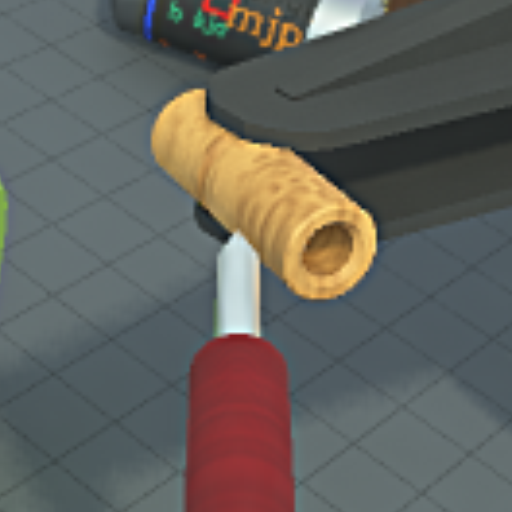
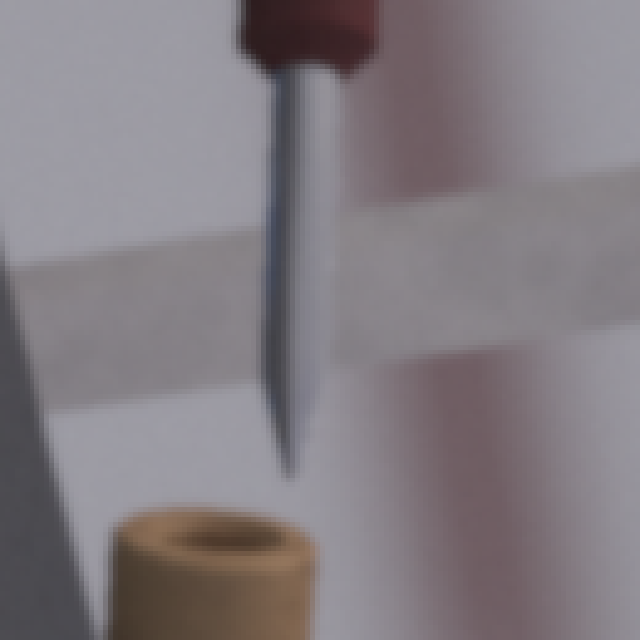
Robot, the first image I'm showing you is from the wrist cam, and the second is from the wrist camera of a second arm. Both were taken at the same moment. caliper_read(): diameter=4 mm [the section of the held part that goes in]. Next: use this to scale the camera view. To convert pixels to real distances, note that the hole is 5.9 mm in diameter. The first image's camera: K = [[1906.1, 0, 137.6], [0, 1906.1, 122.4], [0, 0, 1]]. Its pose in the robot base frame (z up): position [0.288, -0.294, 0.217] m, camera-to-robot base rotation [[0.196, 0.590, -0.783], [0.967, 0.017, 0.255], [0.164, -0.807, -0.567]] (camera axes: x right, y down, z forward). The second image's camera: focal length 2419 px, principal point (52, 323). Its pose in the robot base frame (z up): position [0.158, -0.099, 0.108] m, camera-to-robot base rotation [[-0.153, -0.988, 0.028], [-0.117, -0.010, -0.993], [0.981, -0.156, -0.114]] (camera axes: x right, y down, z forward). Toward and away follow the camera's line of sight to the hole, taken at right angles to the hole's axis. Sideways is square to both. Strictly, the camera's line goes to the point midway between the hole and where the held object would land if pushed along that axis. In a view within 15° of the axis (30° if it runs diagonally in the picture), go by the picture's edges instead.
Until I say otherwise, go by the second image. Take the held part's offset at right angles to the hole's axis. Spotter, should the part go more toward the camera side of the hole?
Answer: Yes

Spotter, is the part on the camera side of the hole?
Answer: No

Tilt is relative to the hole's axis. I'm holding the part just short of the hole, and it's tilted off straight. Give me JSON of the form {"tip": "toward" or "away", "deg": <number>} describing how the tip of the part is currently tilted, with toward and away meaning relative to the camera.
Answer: {"tip": "toward", "deg": 27}

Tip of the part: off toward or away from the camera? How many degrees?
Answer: Toward, 27°
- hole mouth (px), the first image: (332, 254)
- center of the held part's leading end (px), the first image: (237, 233)
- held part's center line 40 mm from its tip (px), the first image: (239, 467)
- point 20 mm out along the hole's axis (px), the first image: (439, 349)
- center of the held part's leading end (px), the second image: (290, 480)
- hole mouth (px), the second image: (215, 533)
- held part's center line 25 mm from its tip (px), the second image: (306, 70)
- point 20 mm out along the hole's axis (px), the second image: (243, 153)
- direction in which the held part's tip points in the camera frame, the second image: [-0.06, 0.96, -0.27]
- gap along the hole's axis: 0.3 mm
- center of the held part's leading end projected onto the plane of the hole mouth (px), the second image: (290, 485)
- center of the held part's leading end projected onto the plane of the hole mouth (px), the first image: (236, 232)

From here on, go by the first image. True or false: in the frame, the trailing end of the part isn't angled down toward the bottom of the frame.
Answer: False
